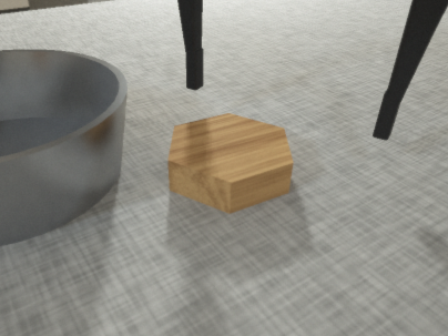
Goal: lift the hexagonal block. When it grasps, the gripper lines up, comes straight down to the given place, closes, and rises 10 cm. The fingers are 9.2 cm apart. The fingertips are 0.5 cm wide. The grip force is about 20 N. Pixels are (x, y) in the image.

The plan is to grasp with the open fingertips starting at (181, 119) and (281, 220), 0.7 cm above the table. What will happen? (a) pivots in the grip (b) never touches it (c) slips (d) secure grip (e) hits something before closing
d
